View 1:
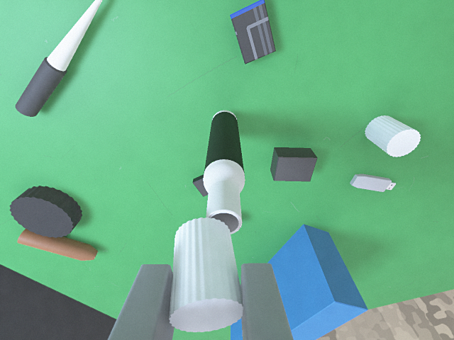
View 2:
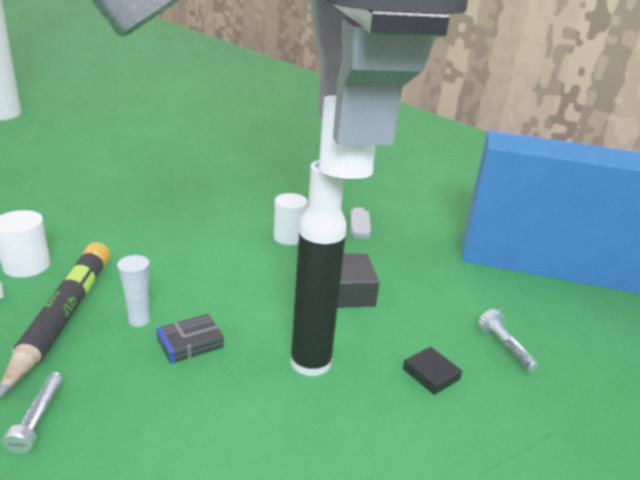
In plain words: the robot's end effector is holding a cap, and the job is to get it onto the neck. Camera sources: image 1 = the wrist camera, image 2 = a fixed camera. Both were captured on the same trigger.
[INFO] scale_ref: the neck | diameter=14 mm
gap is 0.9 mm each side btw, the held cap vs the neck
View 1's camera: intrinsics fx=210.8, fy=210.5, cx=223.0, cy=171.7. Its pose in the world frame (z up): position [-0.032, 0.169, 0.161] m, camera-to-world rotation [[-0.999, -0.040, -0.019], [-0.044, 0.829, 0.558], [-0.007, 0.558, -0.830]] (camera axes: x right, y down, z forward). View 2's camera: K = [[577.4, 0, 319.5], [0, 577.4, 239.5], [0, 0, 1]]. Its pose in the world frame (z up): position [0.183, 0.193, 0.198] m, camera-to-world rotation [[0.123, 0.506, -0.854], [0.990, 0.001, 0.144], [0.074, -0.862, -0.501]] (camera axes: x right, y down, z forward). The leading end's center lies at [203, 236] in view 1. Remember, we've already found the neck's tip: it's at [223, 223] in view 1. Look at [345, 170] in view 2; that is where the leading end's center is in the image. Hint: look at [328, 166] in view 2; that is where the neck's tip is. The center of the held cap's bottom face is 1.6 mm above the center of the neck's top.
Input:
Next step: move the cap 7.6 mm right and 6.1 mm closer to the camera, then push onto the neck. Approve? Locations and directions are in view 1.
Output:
No. Swing the cap's tail end 8 degrees left, pivoting on its leading end. Then make that move, and slide it straight on.
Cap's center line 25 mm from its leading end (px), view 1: [207, 306]
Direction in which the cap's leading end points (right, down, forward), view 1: [-0.13, -0.57, 0.81]
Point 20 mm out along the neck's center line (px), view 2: [332, 119]
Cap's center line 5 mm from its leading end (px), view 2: [346, 158]
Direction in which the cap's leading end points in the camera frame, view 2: [-0.07, 0.92, 0.38]
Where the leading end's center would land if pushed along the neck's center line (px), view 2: [345, 174]
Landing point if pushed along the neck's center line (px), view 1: [203, 233]
